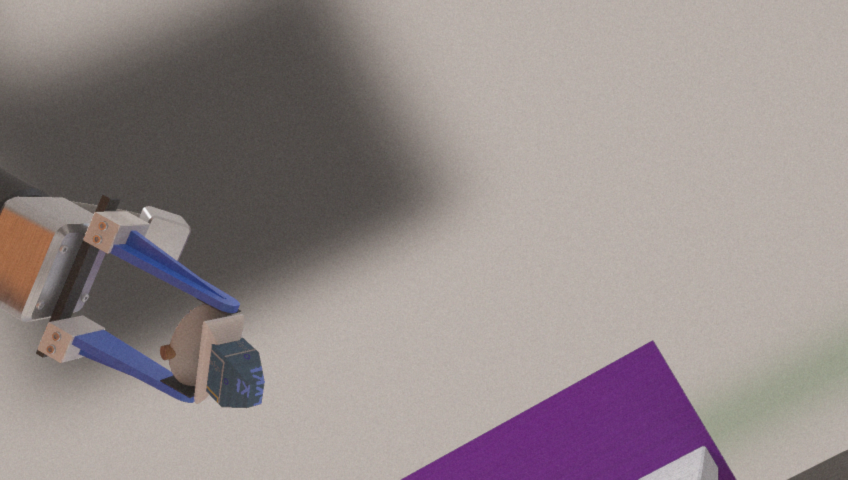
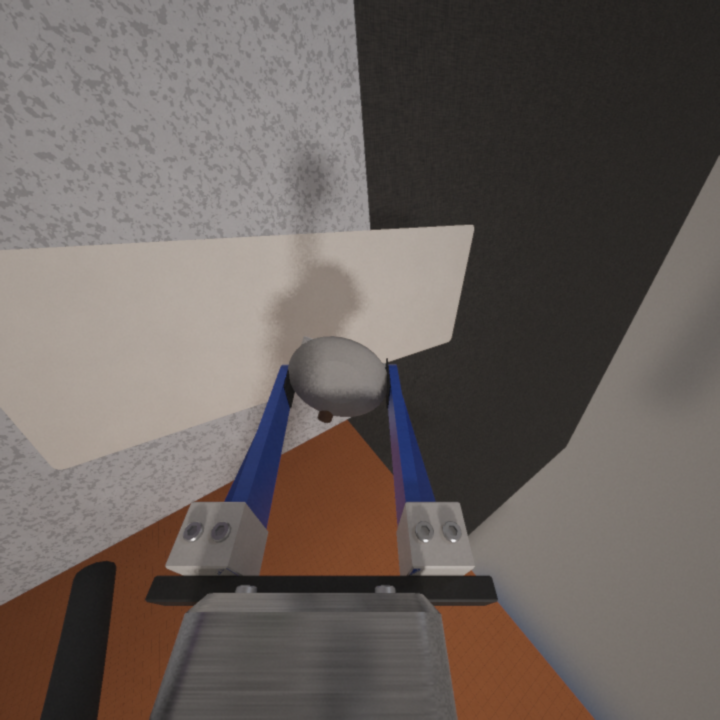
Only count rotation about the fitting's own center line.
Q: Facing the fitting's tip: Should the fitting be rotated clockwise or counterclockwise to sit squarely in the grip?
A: clockwise

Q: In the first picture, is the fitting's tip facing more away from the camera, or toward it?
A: toward
